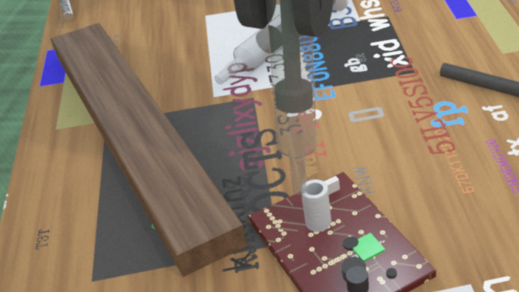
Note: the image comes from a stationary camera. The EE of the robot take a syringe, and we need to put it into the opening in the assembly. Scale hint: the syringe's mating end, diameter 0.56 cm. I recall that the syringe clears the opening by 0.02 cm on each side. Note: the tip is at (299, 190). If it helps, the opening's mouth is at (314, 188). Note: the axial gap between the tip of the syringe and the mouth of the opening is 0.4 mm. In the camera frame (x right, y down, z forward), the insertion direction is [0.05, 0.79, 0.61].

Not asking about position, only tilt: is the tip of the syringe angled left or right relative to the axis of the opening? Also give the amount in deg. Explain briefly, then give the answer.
Tip at (299, 190)
50 mm back along its center line: (291, 53)
If it were straight, that would be at (281, 64)
The difference has a component of 11.9 px right
At about 3.46 px/mm, that's 11.9 / 3.46 = 3.4 mm
Its tail end leans asin(3.4 / 50) = 4° that way, so its tip points left
Final answer: Left, 4 degrees

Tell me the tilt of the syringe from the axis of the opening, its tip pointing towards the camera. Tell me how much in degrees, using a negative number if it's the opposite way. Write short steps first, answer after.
If it were straight, the syringe would be seen about 47° from end-on
It's seen about 53° from end-on
Its tail end leans 53 - 47 = 6° farther from the camera, so its tip points closer to the camera
Final answer: 6

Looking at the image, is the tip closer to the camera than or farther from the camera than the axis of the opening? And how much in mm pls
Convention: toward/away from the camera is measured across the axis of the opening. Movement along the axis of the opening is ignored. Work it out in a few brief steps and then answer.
Tip at (299, 190), opening at (314, 188)
Gap along the axis ≈ 0.4 mm
Pushed straight in, it lands at (299, 191)
Its miss has a component of 0.6 px closer to the camera
Scale that way ≈ 2.1 px/mm
Offset = 0.6 / 2.1 = 0.3 mm
Final answer: Closer, 0.3 mm
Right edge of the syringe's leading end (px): (306, 190)
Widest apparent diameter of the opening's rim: 18 px
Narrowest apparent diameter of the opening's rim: 12 px
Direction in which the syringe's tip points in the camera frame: [0.00, 0.86, 0.51]
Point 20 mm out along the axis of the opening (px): (308, 142)
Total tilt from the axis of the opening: 8 degrees
